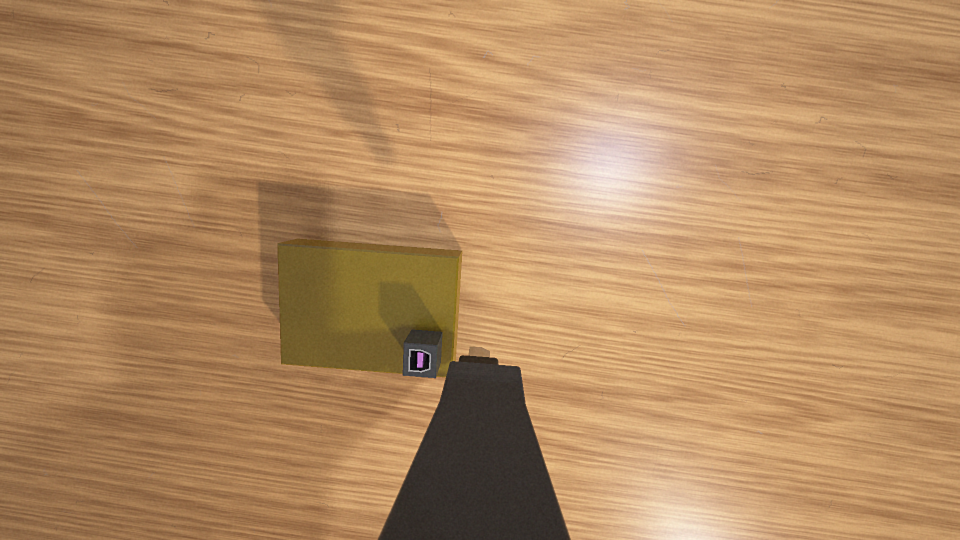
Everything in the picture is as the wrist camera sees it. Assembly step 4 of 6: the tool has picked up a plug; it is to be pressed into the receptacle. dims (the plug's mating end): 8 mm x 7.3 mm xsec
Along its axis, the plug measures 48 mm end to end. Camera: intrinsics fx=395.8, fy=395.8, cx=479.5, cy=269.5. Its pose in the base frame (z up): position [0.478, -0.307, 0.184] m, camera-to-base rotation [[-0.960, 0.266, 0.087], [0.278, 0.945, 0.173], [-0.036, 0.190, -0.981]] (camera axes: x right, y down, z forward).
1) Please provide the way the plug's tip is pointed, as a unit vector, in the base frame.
[0.00, 0.00, -1.00]
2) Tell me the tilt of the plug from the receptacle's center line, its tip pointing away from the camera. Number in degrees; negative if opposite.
0
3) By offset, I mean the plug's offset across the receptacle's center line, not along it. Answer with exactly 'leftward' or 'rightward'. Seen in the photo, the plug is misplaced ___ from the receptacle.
rightward
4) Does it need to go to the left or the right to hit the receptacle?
left
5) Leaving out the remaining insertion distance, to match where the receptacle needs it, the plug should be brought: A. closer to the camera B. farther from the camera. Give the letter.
B
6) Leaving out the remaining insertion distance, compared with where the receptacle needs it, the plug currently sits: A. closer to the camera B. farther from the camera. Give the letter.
A
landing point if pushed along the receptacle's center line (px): (480, 340)
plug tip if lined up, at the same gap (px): (411, 380)
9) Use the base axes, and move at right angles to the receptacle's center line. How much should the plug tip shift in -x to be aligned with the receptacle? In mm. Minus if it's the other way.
-26.3
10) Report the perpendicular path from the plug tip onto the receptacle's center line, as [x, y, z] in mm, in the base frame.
[26.3, 1.9, 0.0]
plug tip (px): (479, 357)
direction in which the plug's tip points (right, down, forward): [0.04, -0.19, 0.98]
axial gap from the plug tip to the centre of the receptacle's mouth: 16.6 mm
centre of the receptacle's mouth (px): (419, 360)
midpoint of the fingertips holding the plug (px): (482, 403)
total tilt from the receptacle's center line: 0°
